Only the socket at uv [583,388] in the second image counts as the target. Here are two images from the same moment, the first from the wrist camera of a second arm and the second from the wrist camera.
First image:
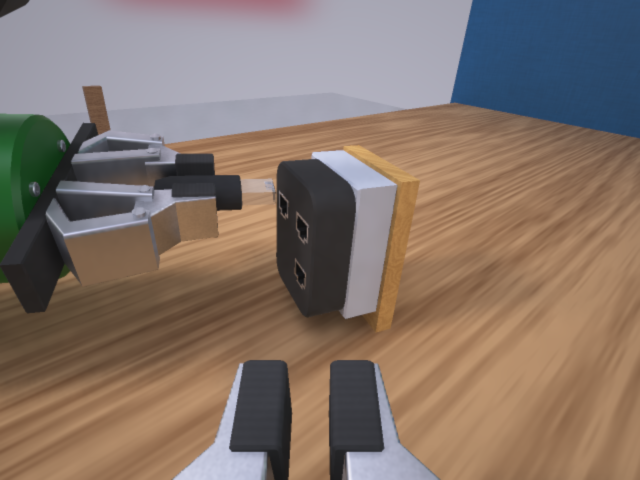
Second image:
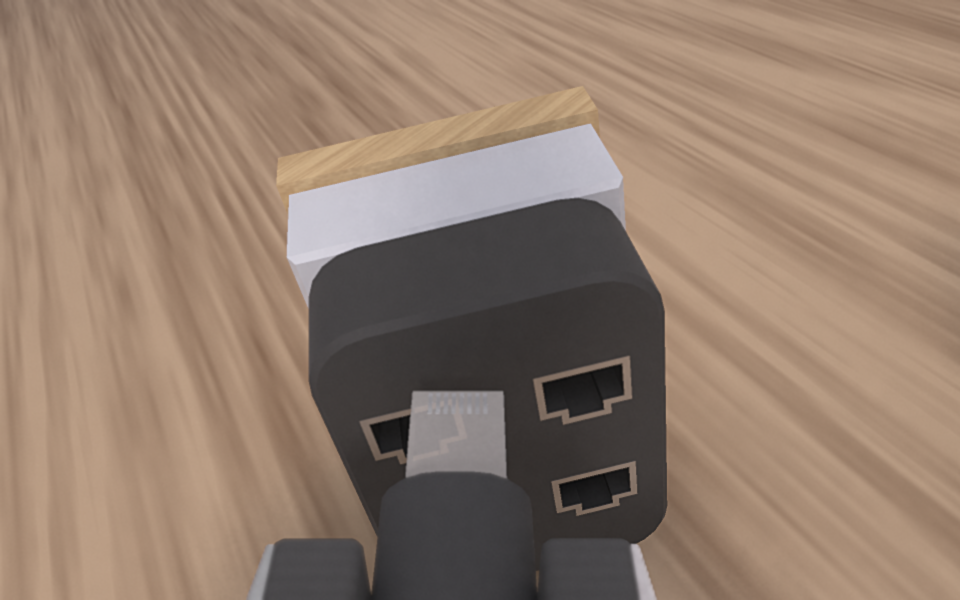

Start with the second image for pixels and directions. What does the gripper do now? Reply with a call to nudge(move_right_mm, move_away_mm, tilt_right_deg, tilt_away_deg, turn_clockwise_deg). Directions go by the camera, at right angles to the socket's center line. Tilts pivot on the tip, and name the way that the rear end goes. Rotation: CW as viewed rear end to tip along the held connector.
nudge(17.5, 11.9, 9, 1, -10)
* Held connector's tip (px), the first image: x=273, y=191
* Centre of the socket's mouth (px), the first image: x=302, y=227
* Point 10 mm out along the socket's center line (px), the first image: x=280, y=230
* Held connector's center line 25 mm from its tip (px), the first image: x=218, y=192
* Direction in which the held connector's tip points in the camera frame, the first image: [0.97, -0.06, 0.25]
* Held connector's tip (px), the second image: x=458, y=407
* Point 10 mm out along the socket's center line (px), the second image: x=603, y=440
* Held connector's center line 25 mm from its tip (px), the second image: x=454, y=584
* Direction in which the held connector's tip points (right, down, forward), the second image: [0.00, -0.65, 0.76]
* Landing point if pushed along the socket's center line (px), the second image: x=450, y=368
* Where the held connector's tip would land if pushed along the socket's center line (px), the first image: x=288, y=189

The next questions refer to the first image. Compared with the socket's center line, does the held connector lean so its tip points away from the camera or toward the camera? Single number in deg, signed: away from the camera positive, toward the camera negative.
-8.2
